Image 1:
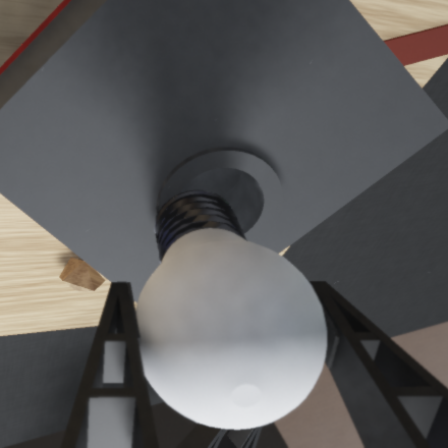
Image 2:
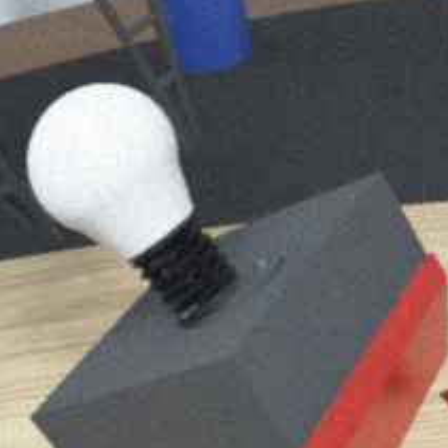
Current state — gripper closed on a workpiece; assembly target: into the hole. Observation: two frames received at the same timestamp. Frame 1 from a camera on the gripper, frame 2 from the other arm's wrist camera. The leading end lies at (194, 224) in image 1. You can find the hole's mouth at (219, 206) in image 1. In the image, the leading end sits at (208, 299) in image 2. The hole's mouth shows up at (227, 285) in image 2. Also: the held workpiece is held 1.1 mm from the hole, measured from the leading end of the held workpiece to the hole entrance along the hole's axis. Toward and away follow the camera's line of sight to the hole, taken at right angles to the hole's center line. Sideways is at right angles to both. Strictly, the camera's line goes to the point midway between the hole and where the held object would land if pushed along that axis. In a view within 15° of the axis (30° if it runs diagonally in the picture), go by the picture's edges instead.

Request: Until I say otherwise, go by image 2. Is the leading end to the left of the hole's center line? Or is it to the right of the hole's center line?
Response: left
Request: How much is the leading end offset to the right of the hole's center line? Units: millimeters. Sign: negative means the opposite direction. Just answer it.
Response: -7.6
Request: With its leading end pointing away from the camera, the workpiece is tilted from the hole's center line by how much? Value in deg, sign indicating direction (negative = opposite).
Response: -4
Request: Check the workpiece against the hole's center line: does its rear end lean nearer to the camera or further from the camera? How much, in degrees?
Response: 4 deg further
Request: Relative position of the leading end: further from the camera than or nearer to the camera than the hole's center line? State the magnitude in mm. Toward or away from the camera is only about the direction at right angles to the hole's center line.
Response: 5.7 mm nearer
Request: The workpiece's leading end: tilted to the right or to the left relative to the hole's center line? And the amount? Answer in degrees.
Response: 3 deg right
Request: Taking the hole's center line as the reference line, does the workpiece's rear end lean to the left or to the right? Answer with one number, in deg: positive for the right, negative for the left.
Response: -3
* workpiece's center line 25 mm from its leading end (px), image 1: (207, 267)
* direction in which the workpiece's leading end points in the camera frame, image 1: [0.05, -0.45, 0.89]
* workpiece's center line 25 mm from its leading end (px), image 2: (160, 236)
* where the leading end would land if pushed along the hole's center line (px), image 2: (210, 302)
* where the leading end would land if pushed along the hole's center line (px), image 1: (194, 222)
